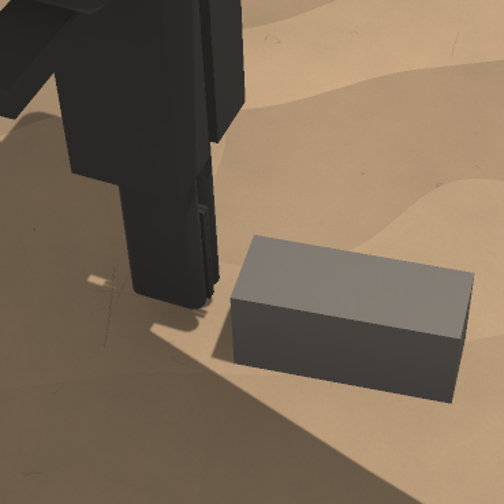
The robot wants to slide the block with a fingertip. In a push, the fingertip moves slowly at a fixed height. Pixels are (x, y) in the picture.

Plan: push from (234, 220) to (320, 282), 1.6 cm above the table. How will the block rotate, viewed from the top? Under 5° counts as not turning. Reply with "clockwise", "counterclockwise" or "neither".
counterclockwise
